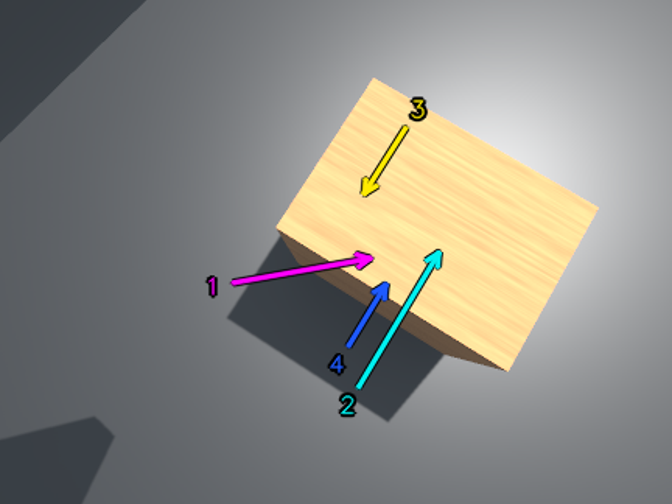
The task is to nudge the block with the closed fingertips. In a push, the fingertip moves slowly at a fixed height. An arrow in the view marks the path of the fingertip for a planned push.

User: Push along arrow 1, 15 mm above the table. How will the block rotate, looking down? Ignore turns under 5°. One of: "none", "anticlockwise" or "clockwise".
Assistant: clockwise
